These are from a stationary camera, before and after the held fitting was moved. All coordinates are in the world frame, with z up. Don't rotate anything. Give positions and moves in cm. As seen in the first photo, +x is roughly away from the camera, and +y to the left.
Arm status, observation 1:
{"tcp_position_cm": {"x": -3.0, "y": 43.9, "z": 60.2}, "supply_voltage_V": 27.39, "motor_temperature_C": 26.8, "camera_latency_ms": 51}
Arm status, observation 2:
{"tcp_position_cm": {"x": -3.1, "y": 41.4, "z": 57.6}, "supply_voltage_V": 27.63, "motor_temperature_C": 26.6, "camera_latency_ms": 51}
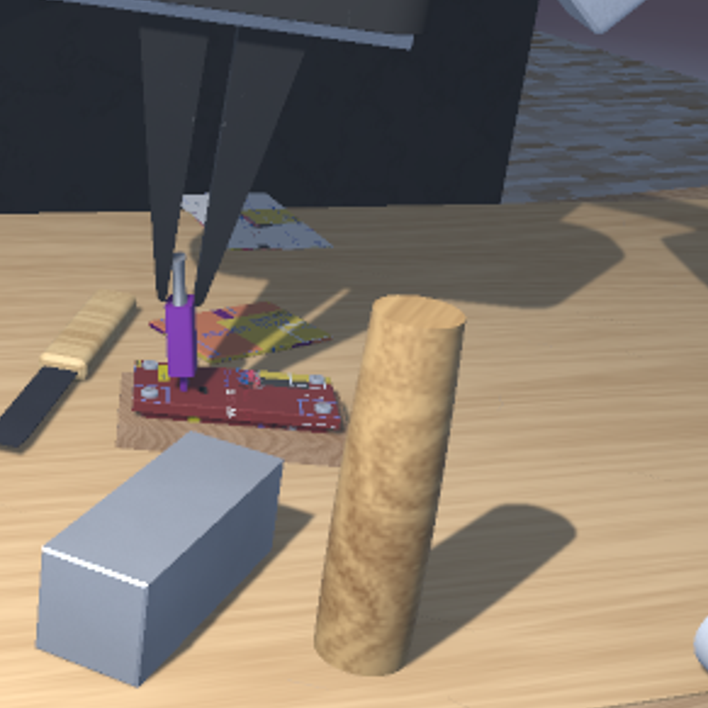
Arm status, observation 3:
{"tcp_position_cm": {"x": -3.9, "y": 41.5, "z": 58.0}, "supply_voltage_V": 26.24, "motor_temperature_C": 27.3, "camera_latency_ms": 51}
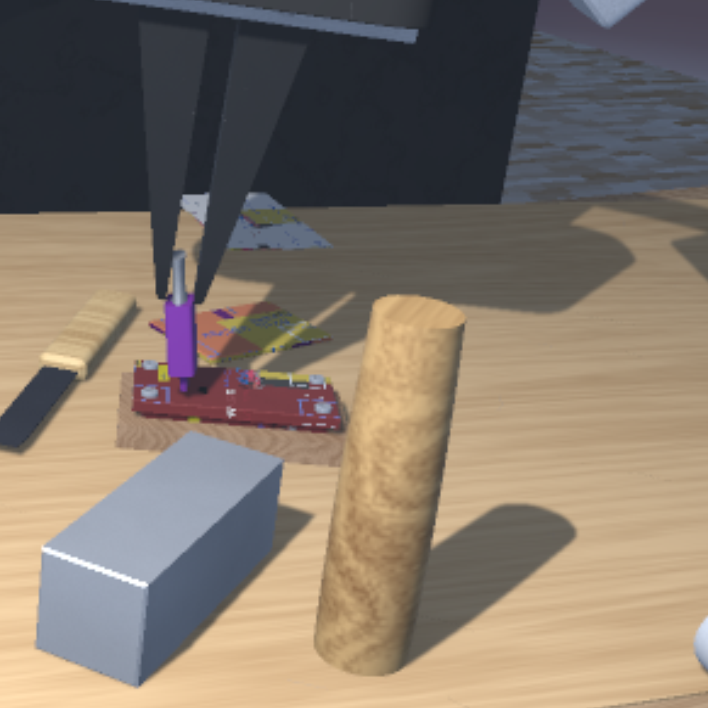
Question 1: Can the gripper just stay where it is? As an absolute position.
{"x": -3.9, "y": 41.5, "z": 58.0}
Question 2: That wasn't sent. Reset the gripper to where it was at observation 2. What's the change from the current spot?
{"x": 0.8, "y": -0.1, "z": -0.4}
